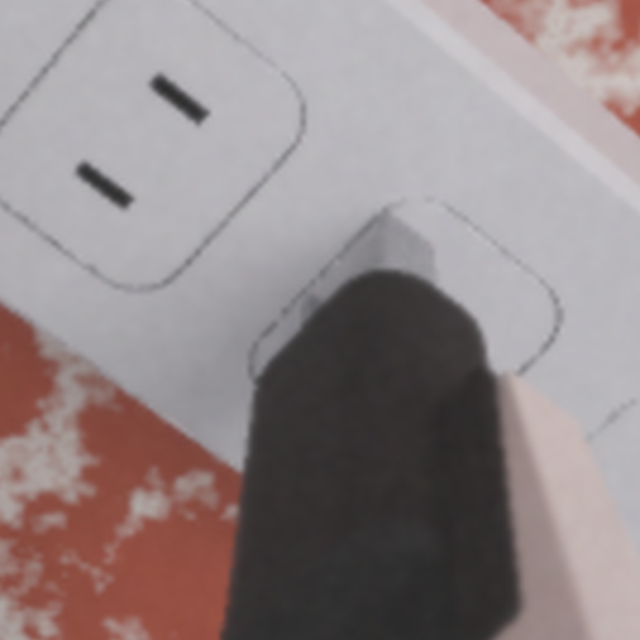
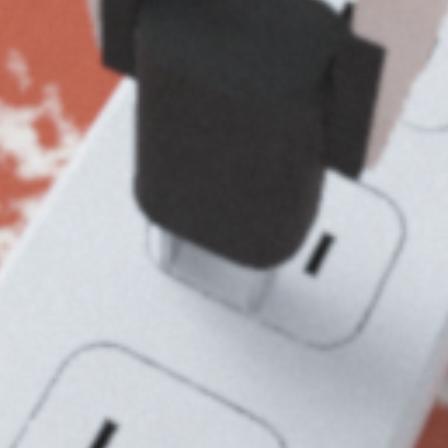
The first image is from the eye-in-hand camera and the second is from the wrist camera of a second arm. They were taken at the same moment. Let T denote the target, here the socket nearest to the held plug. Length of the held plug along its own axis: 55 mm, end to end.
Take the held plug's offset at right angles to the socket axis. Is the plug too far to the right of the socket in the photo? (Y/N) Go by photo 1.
N
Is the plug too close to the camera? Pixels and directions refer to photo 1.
Yes.
